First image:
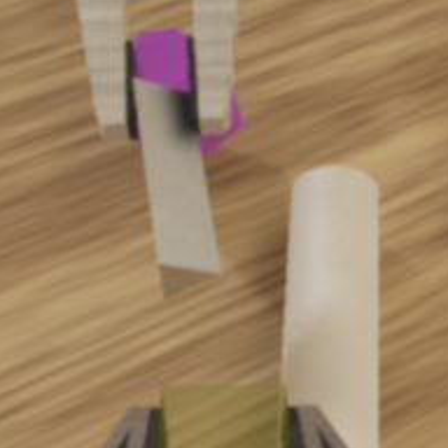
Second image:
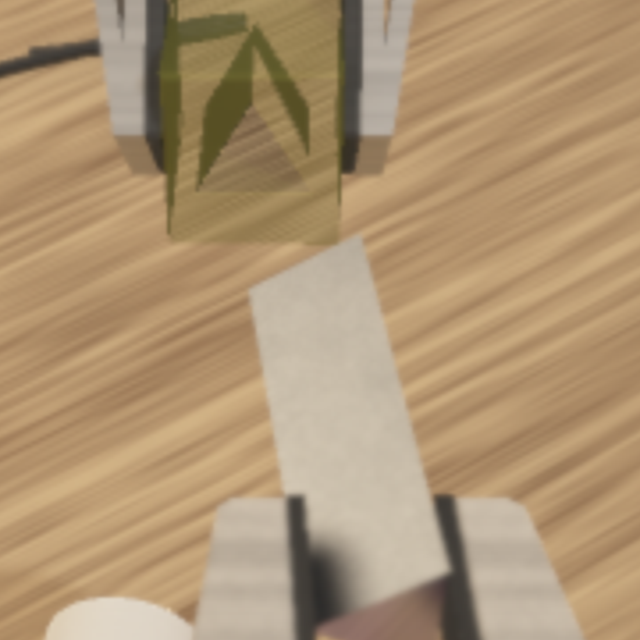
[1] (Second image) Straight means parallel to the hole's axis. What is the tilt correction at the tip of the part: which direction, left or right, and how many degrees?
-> Right, 8°
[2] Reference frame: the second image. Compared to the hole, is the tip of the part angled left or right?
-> Left.
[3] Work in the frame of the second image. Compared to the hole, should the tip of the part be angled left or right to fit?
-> Right.
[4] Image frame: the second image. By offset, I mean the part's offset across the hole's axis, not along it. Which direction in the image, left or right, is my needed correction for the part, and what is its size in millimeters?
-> Left, 6.0 mm
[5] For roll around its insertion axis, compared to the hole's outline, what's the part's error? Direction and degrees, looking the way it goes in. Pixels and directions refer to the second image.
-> Clockwise 32°
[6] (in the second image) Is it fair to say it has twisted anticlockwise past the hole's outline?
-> No
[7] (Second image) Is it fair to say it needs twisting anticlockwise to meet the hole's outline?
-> Yes
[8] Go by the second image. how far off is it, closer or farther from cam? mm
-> closer, 0.8 mm
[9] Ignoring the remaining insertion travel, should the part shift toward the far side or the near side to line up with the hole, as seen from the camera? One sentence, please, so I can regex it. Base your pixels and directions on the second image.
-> It should shift toward the far side.
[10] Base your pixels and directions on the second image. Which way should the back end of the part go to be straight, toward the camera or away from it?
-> Toward the camera, by 4°.
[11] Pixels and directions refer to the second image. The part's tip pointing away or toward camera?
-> toward
